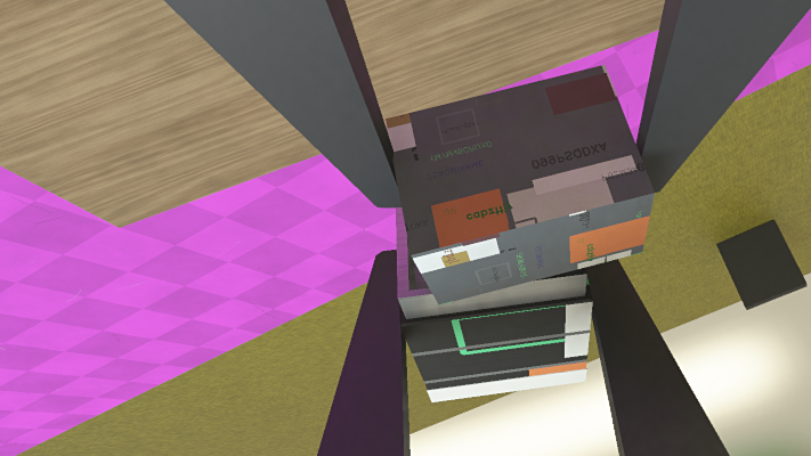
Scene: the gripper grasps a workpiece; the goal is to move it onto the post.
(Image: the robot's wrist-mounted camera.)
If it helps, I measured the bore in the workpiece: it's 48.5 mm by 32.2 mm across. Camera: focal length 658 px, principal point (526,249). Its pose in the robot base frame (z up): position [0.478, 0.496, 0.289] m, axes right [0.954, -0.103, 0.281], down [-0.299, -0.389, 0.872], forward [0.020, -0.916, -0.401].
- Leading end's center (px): (524,218)
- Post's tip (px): (486,235)
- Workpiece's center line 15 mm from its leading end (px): (519,188)
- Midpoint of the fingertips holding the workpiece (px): (518,193)
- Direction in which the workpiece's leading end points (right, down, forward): [0.07, 0.42, 0.90]
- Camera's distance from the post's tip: 17.2 cm
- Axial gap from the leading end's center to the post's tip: 5 mm
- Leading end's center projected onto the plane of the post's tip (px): (524,230)
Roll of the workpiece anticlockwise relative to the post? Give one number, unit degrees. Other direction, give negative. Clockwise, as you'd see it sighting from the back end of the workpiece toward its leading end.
6
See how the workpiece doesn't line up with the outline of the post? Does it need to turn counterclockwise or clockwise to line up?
clockwise
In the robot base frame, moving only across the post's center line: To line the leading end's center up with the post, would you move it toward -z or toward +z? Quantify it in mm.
1 mm -z
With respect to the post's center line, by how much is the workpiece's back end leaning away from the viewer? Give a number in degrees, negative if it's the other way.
-8
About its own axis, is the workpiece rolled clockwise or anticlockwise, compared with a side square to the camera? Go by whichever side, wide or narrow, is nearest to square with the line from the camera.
Anticlockwise
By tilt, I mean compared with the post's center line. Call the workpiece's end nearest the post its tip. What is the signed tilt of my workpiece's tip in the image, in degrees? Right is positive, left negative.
3°
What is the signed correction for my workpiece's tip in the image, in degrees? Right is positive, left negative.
-3°
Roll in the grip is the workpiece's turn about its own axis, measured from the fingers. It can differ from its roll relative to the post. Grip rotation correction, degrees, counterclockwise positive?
-11°
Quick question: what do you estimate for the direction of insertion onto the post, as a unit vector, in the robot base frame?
[-0.11, -0.98, 0.16]
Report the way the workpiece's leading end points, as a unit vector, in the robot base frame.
[-0.04, -1.00, 0.02]
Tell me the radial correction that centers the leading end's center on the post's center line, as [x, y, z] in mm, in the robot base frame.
[-9.9, 0.9, -1.4]
